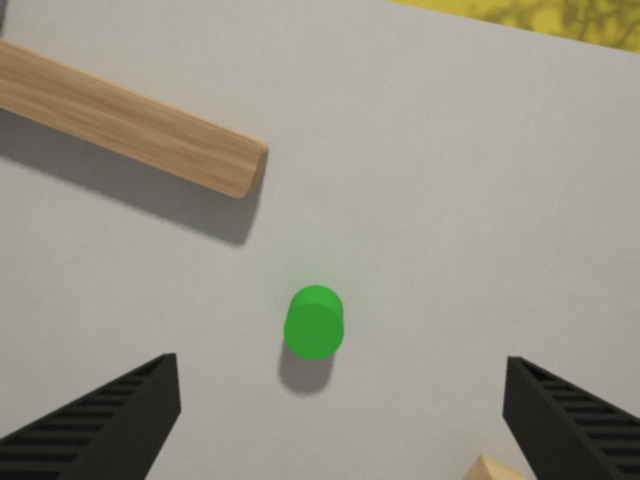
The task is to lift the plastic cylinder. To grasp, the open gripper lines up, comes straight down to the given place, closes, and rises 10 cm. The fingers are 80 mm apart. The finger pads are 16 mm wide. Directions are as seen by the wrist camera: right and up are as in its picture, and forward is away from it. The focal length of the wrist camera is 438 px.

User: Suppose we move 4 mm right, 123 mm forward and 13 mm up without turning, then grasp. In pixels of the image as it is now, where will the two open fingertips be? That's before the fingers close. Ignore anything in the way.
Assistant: (261, 281) and (413, 282)

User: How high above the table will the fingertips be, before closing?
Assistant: 11 mm

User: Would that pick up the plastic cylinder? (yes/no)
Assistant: no

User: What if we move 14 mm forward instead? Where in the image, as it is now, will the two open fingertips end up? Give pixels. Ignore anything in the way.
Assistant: (194, 366) and (483, 369)

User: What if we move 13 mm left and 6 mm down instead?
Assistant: (128, 407) and (452, 411)

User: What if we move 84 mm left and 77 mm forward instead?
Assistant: (38, 323) and (224, 324)
